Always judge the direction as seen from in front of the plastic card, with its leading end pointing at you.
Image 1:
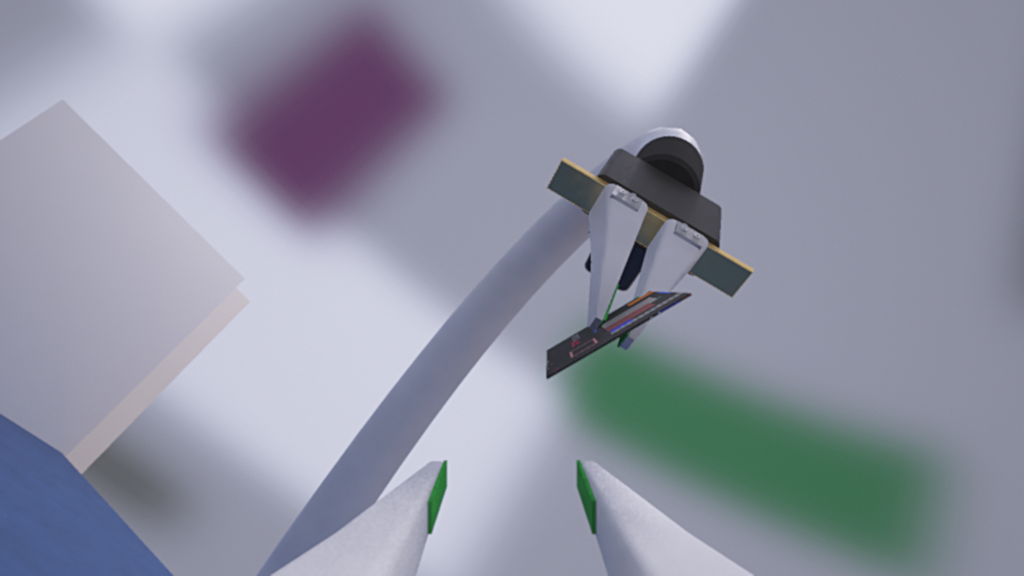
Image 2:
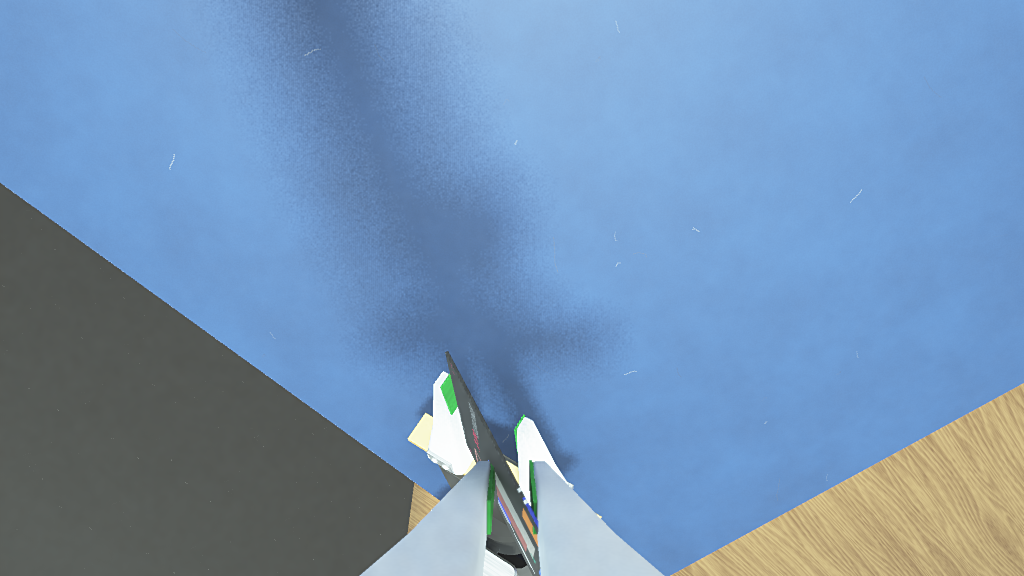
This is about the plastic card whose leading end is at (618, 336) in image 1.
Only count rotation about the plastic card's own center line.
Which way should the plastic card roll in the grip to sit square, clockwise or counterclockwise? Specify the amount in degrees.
counterclockwise, 28°

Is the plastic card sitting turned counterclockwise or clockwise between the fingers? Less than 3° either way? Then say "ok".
clockwise
